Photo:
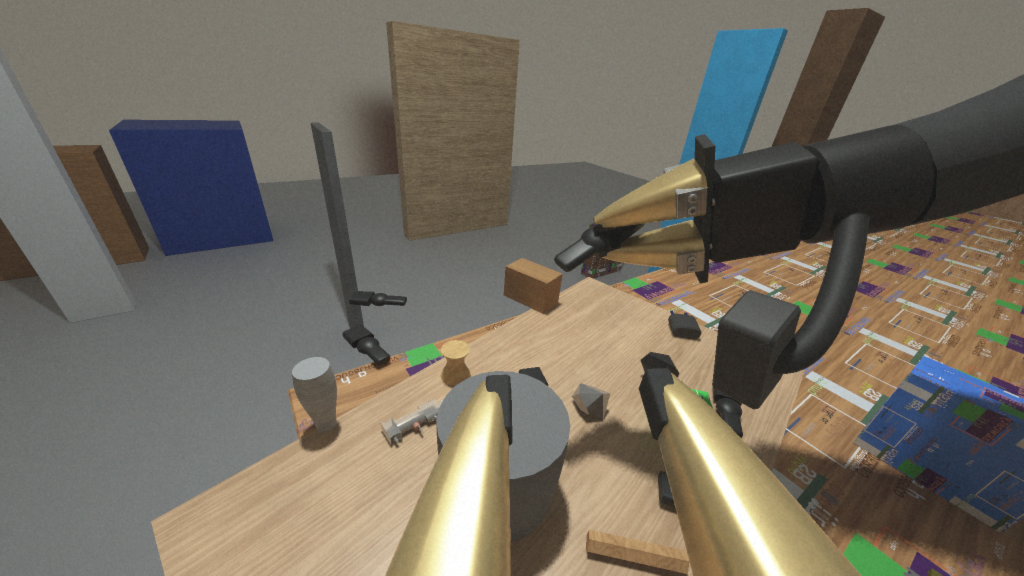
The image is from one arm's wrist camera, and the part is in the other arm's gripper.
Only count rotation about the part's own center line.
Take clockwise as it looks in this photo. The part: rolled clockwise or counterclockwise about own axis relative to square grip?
clockwise
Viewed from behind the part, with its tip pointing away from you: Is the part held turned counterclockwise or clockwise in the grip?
counterclockwise
